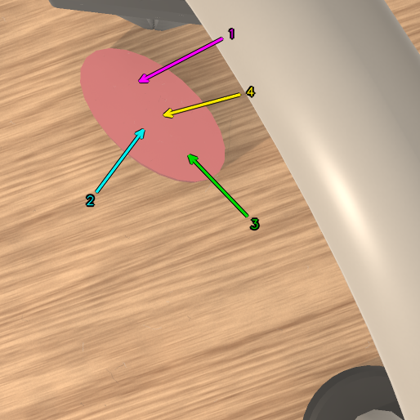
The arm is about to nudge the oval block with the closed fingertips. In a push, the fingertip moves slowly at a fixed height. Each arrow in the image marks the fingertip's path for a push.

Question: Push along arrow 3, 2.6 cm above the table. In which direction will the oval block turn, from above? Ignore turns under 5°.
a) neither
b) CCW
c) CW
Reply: a
